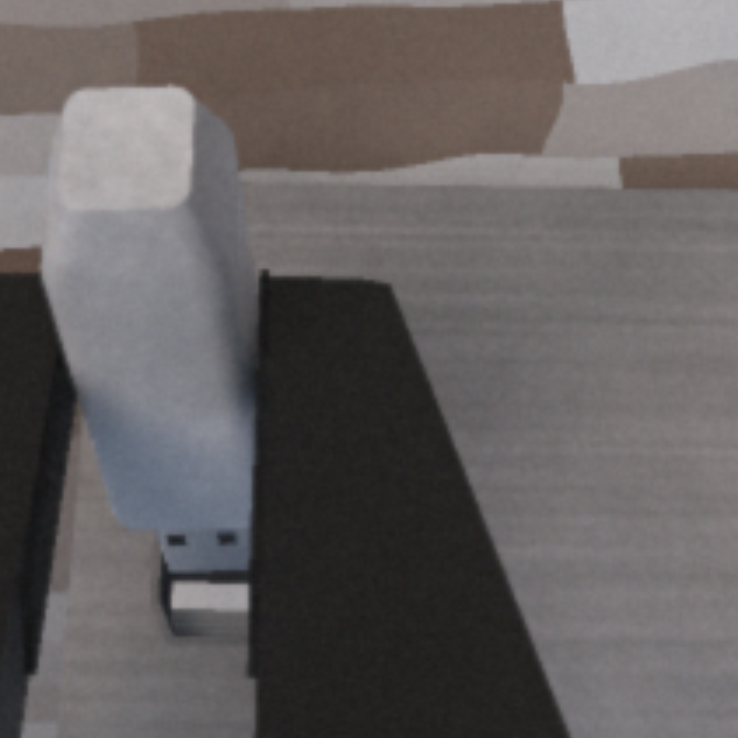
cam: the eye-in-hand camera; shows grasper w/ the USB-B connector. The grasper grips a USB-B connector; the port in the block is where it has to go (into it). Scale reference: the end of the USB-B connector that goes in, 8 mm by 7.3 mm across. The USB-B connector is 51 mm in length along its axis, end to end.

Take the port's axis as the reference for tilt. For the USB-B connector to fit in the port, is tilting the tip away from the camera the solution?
No

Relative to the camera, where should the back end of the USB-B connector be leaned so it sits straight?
Away from the camera

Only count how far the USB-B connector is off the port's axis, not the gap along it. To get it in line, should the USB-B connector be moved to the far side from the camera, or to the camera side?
To the far side from the camera, 0.9 mm.

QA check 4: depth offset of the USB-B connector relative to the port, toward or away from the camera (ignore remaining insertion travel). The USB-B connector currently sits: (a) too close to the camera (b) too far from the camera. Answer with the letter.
a

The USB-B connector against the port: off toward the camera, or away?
toward the camera

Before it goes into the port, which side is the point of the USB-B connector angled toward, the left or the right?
It's angled toward the right.

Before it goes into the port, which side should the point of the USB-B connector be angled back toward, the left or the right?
It should be angled back toward the left.

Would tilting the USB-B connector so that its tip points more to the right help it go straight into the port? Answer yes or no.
no
